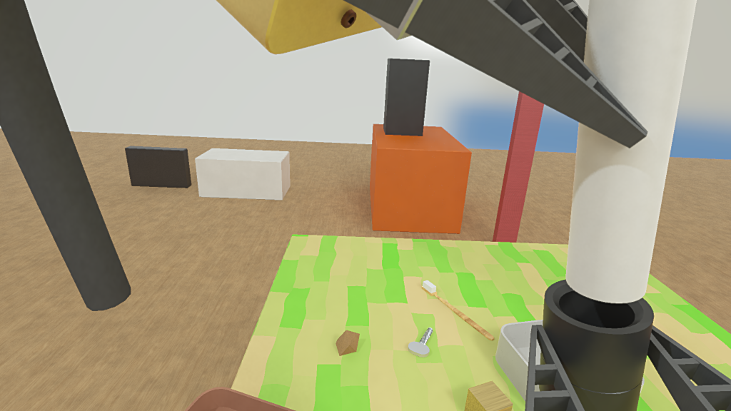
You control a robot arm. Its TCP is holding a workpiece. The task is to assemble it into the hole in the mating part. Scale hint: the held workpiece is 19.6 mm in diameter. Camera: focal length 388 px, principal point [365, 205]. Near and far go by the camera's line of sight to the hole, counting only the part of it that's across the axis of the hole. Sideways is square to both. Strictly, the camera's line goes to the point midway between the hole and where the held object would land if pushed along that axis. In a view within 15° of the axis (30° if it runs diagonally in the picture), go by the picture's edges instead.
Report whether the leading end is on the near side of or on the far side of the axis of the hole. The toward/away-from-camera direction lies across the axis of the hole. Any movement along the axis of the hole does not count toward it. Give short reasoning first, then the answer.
Leading end at [604, 282], hole at [596, 303]
Gap along the axis ≈ 9.0 mm
Pushed straight in, it lands at [600, 308]
Its miss has a component of 4.9 px to the near side
Scale that way ≈ 1.85 px/mm
Offset = 4.9 / 1.85 = 2.6 mm
Final answer: near side

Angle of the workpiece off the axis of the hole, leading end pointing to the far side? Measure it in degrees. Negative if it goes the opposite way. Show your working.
If it were straight, the workpiece would be seen about 60° from end-on
It's seen about 59° from end-on
Its back end leans 60 - 59 = 1° to the near side, so its leading end points to the far side
Final answer: 1

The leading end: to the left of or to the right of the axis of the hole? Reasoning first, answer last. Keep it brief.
Leading end at [604, 282], hole at [596, 303]
Gap along the axis ≈ 9.0 mm
Pushed straight in, it lands at [600, 308]
Its miss has a component of 5.4 px right
Scale that way ≈ 3.97 px/mm
Offset = 5.4 / 3.97 = 1.4 mm
Final answer: right

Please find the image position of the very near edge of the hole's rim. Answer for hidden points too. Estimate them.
[593, 322]

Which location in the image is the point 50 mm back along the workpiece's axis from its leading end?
[626, 104]

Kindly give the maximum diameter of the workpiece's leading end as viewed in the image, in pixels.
81 px

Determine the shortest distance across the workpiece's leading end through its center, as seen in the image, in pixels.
35 px

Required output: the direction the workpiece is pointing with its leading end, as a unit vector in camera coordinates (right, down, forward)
[0.11, 0.93, 0.36]

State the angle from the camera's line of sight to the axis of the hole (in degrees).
57°

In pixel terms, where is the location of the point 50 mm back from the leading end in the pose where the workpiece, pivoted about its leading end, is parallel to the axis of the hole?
[626, 104]
